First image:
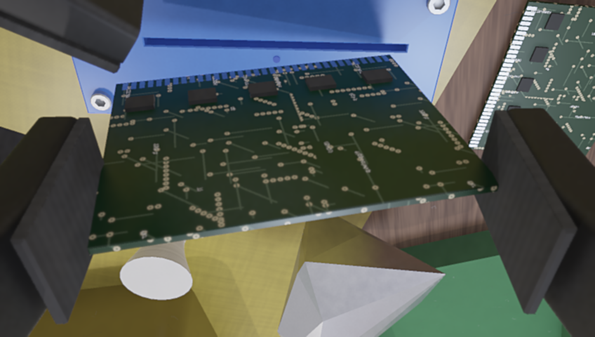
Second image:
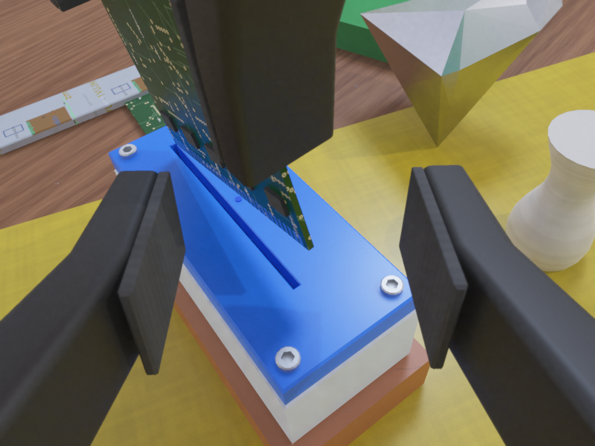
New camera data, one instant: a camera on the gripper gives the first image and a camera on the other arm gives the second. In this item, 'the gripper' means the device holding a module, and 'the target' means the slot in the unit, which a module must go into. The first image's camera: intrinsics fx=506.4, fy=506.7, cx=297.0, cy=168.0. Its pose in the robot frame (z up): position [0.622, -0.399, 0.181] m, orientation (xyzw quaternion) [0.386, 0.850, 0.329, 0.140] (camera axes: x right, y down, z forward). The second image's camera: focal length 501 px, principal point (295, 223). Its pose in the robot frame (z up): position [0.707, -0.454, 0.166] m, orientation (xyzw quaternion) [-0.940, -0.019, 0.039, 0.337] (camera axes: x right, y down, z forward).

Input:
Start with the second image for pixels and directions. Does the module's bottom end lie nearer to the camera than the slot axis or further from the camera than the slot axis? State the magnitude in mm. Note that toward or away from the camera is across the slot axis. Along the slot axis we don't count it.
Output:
nearer, 3.5 mm
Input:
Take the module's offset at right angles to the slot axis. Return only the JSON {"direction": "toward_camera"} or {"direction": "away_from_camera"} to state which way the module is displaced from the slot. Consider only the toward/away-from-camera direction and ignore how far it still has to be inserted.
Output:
{"direction": "toward_camera"}
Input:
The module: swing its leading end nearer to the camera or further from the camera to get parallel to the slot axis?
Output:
further
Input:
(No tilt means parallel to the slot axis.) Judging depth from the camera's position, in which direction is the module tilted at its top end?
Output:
Away from the camera's position
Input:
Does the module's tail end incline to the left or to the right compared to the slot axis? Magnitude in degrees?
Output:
left, 9.4°
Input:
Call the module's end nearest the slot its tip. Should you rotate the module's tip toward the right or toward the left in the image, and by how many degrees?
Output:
Toward the left, 9.4°
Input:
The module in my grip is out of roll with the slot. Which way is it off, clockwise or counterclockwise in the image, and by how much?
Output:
Counterclockwise, by 2.6°.
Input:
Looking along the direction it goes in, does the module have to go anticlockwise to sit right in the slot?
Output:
No
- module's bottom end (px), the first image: (258, 71)
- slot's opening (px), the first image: (276, 45)
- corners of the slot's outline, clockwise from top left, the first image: (146, 38), (404, 44), (403, 51), (147, 45)
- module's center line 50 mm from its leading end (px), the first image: (299, 191)
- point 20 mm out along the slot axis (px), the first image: (275, 85)
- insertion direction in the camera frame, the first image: [-0.02, -0.67, 0.74]
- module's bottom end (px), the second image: (233, 187)
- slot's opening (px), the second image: (226, 206)
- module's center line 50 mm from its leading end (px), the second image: (153, 10)
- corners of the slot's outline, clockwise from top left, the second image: (170, 147), (176, 144), (298, 282), (291, 286)
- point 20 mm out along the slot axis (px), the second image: (213, 156)
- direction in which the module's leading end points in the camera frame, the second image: [0.25, 0.68, 0.69]
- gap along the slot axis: 10.6 mm
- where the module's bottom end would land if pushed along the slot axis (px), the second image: (239, 212)
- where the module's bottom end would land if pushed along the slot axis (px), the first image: (260, 50)
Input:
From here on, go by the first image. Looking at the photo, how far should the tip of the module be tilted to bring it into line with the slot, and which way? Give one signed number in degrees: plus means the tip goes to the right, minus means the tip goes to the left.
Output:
10.4°
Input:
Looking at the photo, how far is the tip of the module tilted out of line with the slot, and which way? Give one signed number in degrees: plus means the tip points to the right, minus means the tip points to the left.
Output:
-10.4°
